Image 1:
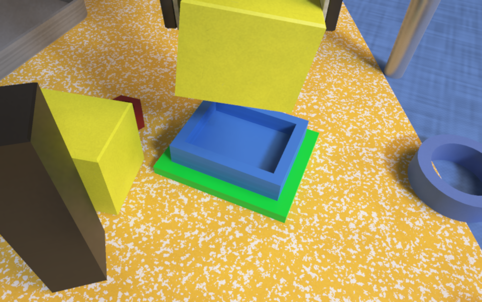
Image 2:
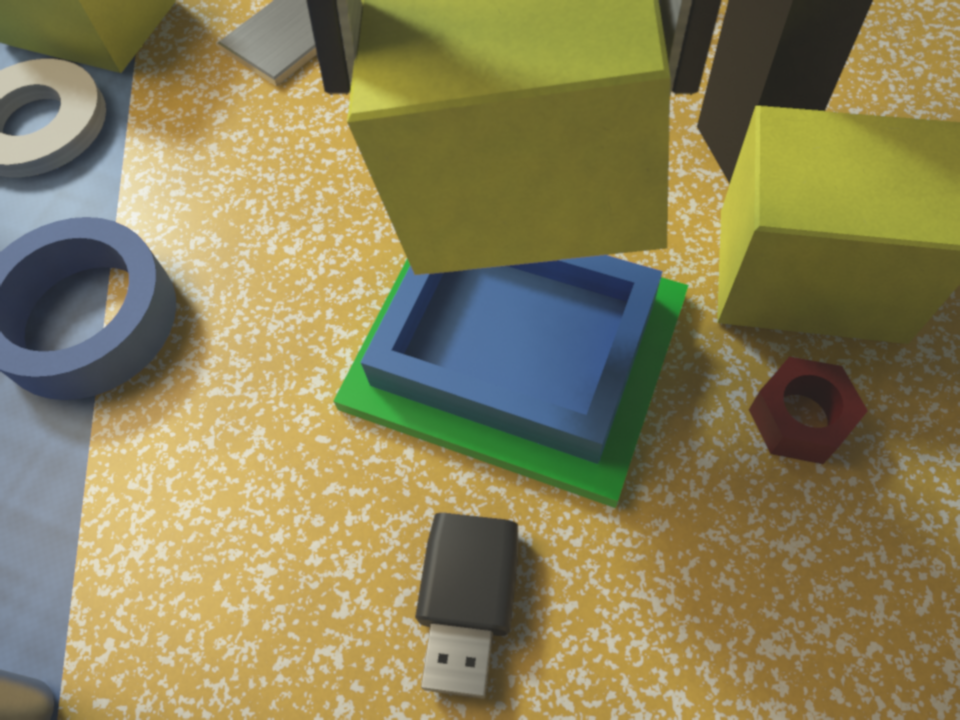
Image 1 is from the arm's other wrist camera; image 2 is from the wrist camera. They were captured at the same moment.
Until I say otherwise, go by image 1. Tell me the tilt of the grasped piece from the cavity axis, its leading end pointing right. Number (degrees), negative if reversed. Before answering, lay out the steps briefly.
Leading end at (235, 76)
30 mm back along its center line: (250, 6)
If it were straight, that would be at (239, 3)
The difference has a component of 11.8 px right
At about 3.01 px/mm, that's 11.8 / 3.01 = 3.9 mm
Its rear end leans asin(3.9 / 30) = 7° that way, so its leading end points left
=> -7
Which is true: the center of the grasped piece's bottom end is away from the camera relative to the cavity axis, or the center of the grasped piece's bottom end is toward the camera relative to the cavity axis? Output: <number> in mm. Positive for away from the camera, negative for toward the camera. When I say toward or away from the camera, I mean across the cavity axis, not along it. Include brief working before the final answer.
Image 1: leading end at (235, 76), cavity at (242, 132)
Image 2: leading end at (535, 190), cavity at (514, 315)
Let g be the gap along the axis, d the offset away from image 1's camera, and s the offset to the right in image 1
s ≈ -4.5 mm
In image 1 it looks 21.6 mm out along the axis: 0.7 g + 0.72 d + 0.01 s = 21.6
In image 2 it looks 22.5 mm out along the axis: 0.51 g - 0.86 d + 0.03 s = 22.5
Solving: g = 36.0 mm, d = -5.0 mm
=> -5.0
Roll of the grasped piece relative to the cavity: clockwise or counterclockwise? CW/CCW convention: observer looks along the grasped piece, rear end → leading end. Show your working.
Across its leading end, its midline runs from (182, 68) to (286, 85)
Matched to the cavity, that would run from (188, 56) to (283, 97)
So it's rolled about 22° counterclockwise
=> counterclockwise
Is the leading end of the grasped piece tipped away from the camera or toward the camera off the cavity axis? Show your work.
If it were straight, the grasped piece would be seen about 53° from end-on
It's seen about 51° from end-on
Its rear end leans 53 - 51 = 2° toward the camera, so its leading end points away from the camera
=> away
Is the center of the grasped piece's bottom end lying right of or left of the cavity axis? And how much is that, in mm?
left, 4.5 mm
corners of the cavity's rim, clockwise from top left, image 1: (215, 98), (296, 124), (273, 173), (184, 141)
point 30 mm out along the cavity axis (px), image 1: (246, 82)
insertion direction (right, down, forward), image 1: [-0.05, 0.66, 0.75]
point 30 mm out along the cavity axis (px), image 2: (511, 233)
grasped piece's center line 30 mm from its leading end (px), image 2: (510, 56)
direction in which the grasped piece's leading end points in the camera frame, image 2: [0.18, 0.48, 0.86]
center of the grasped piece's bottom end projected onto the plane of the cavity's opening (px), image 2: (535, 296)
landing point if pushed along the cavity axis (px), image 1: (232, 139)
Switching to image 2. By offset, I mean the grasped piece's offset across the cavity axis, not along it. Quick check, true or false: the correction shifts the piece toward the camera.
True
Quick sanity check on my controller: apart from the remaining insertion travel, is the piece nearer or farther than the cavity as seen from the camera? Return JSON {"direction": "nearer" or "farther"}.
{"direction": "farther"}
